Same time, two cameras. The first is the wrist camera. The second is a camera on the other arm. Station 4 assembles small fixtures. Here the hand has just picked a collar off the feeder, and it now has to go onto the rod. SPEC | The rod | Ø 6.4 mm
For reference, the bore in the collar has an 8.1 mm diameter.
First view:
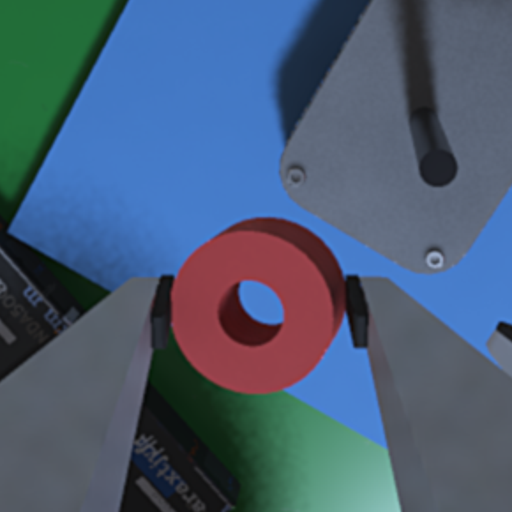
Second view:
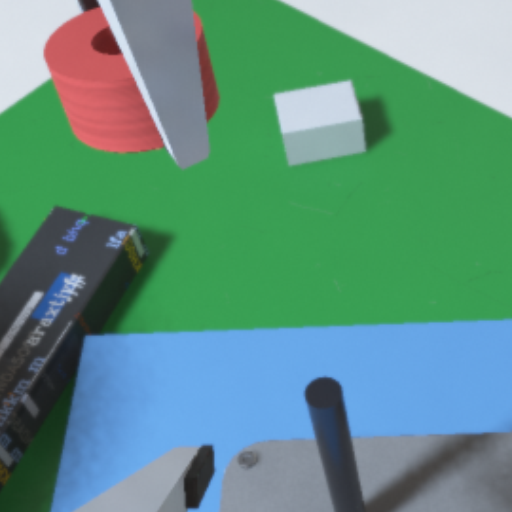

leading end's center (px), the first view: (270, 293)
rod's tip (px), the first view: (438, 168)
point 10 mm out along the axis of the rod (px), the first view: (442, 180)
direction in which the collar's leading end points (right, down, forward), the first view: [0.20, -0.21, 0.96]
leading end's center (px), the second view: (146, 110)
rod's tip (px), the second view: (323, 392)
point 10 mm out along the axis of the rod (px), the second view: (315, 358)
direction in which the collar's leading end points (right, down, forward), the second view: [0.07, 0.63, 0.78]
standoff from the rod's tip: 45.9 mm
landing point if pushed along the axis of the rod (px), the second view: (219, 318)
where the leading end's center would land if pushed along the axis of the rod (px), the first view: (294, 213)
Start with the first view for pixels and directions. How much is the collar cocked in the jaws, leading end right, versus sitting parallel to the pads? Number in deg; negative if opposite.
13.7
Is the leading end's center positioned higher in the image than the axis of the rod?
no
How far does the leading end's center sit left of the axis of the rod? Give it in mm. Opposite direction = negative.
23.9
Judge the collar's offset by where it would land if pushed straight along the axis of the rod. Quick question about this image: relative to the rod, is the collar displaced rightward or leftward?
It's displaced leftward.
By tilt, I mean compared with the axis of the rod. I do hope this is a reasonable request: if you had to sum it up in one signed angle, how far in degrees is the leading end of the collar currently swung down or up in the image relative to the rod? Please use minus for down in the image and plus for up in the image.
-3.0°
